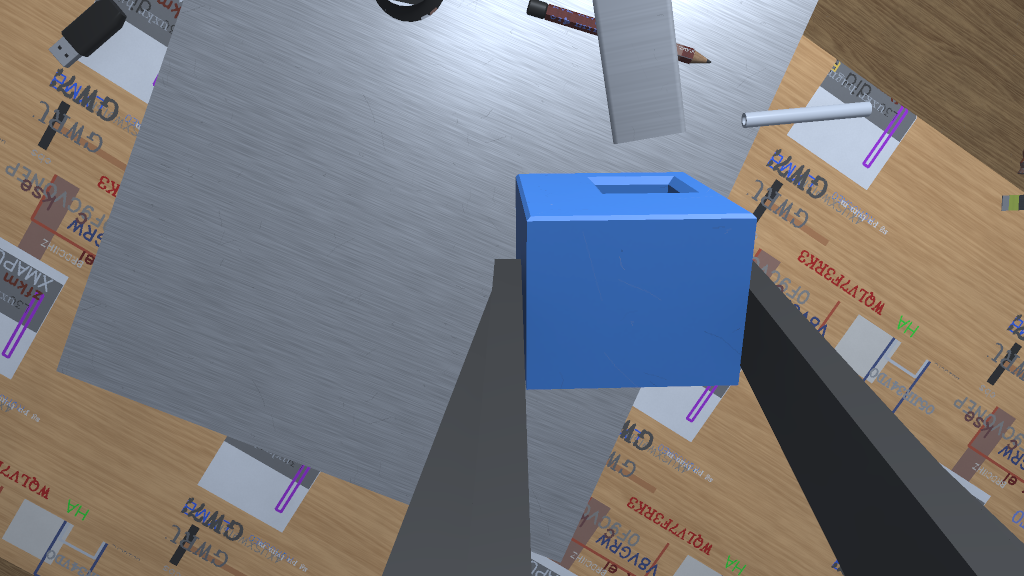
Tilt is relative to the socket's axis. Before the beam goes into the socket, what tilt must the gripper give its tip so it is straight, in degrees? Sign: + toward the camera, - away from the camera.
+3°

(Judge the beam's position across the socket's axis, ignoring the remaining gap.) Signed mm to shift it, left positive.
1 mm

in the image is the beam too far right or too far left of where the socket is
too far right

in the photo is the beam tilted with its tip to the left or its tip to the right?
right

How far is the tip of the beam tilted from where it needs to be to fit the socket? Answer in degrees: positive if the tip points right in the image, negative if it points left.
+11°

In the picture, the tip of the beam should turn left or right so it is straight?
left

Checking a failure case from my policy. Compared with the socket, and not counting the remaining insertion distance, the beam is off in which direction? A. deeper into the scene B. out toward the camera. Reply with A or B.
A

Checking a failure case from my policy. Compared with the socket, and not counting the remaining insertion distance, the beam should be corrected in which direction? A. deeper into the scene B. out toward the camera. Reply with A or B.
B
